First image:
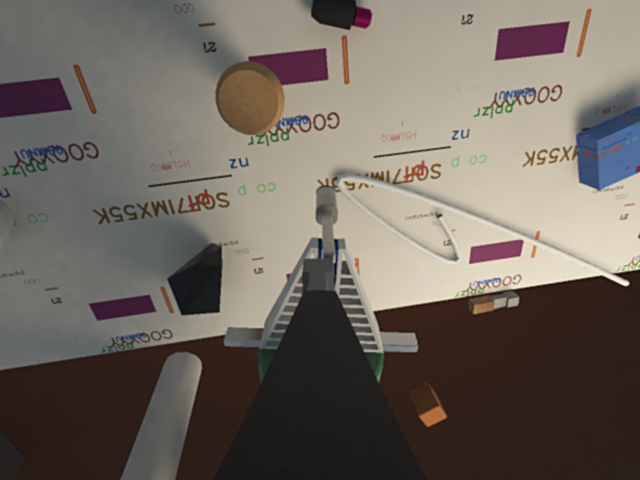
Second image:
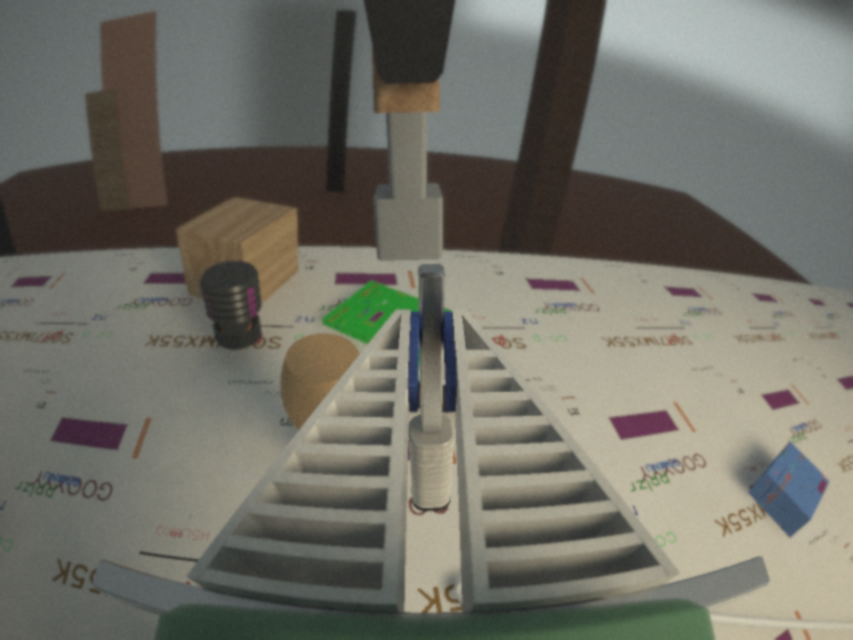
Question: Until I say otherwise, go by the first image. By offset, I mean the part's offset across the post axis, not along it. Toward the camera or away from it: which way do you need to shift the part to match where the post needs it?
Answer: Toward
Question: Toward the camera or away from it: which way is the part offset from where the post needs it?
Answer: Away
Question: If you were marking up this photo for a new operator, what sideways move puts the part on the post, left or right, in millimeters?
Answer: Right, 4.9 mm
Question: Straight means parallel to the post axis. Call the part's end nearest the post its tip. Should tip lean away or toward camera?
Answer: toward
